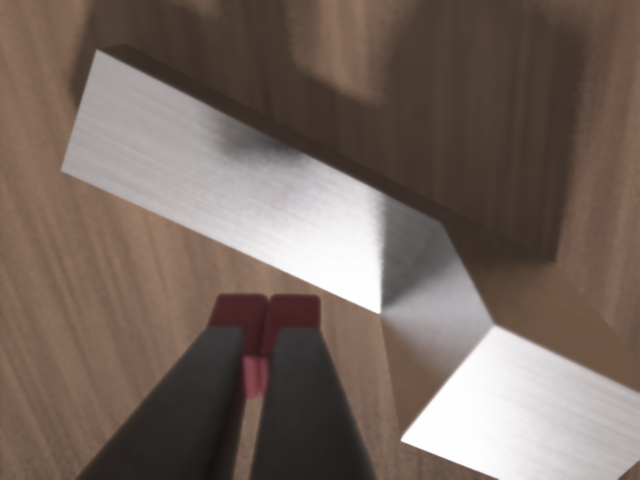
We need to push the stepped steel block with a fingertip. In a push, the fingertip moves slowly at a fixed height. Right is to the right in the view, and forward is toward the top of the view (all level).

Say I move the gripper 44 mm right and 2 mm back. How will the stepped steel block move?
It slides along with almost no turn.
